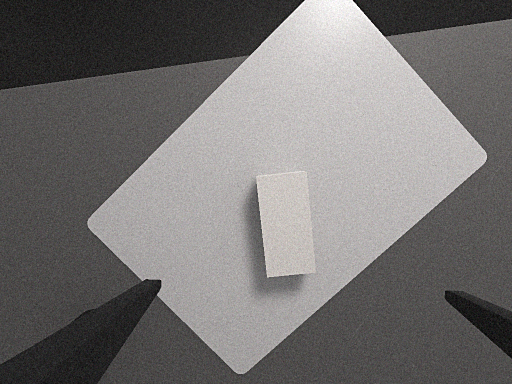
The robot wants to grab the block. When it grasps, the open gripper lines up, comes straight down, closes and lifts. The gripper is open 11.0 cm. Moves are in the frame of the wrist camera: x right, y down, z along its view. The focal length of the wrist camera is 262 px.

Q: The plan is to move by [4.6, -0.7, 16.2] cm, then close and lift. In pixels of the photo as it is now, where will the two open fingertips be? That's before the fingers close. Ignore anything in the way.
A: [264, 220] and [374, 224]

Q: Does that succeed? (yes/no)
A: no
